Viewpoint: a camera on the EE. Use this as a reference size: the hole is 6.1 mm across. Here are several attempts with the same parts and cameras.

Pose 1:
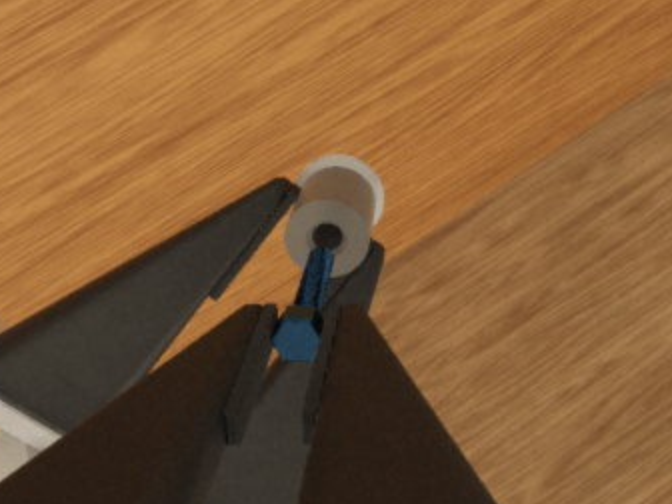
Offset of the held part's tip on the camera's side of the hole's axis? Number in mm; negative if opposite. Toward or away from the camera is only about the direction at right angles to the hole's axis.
0
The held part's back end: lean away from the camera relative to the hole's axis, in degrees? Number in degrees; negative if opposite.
0.0
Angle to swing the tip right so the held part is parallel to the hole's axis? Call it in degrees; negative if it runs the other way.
0.0
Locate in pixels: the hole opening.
[326, 239]

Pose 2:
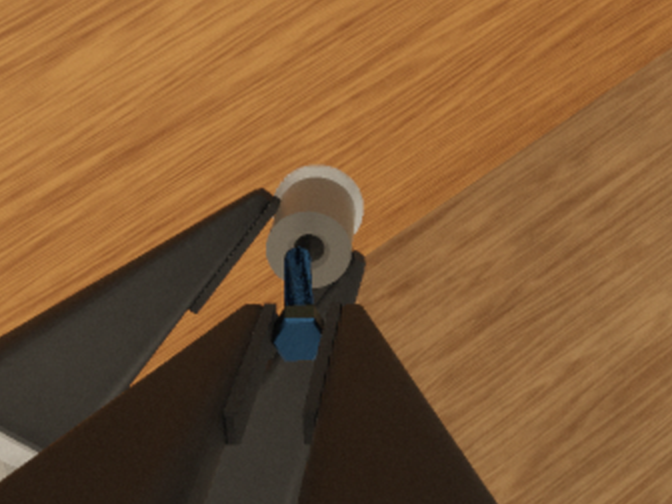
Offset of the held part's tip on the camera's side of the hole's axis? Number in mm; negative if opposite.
2
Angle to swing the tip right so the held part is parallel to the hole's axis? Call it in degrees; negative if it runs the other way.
6.6
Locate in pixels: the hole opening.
[308, 250]

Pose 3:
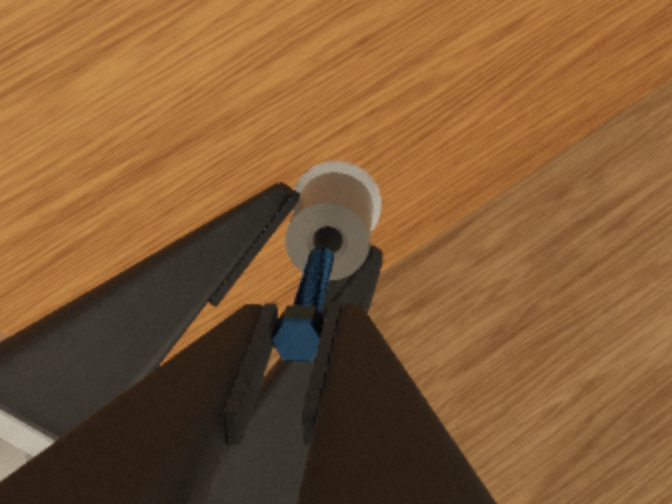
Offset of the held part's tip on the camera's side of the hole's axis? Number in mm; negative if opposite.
1
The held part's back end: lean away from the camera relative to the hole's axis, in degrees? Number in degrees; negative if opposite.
1.9
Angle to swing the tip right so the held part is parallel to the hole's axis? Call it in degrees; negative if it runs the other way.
-1.1
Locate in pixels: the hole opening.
[327, 242]

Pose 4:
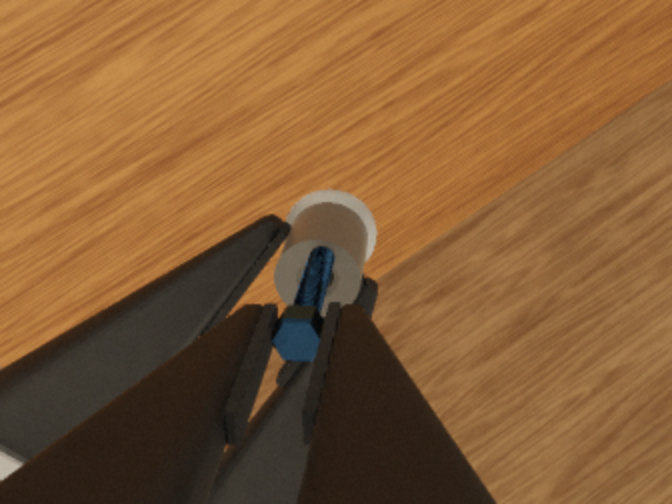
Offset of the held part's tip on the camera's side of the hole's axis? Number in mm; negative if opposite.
6
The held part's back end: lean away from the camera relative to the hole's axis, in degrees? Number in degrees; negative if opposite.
0.3
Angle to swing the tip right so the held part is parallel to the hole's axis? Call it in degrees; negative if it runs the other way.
-0.2
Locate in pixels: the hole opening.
[317, 279]

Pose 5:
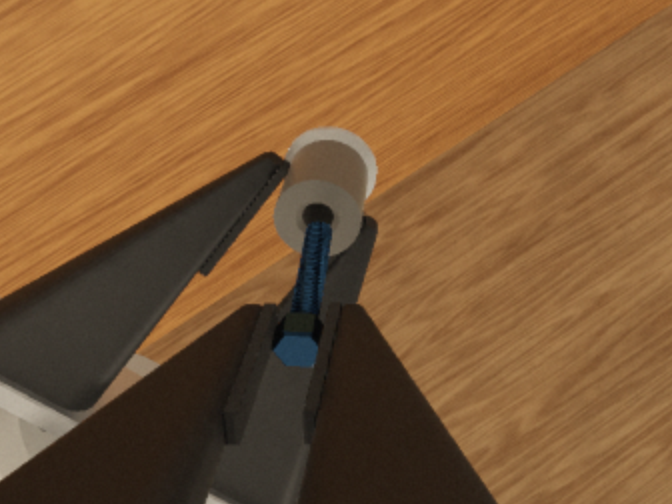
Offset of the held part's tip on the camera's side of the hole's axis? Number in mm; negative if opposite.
1
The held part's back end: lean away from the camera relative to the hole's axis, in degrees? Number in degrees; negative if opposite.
9.6
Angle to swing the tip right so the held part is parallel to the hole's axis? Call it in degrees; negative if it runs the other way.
2.7
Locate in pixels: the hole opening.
[317, 219]

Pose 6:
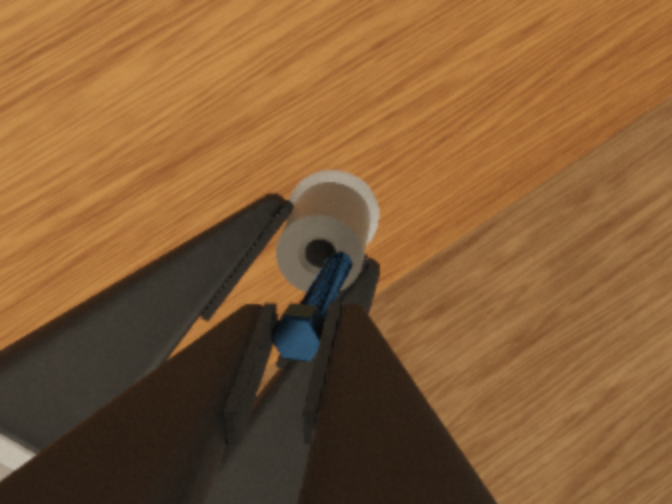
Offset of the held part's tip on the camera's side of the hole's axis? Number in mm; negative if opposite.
1
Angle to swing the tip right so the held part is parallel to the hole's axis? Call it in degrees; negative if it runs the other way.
-7.1
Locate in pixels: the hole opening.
[319, 255]
